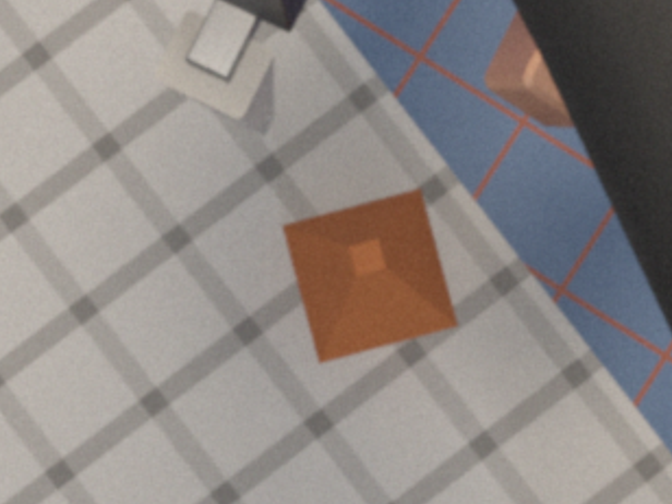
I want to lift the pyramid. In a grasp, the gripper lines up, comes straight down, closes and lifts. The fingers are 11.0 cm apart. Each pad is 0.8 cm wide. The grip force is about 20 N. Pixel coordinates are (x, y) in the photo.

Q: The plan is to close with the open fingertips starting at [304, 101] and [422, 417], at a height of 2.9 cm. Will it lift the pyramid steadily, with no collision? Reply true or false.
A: true
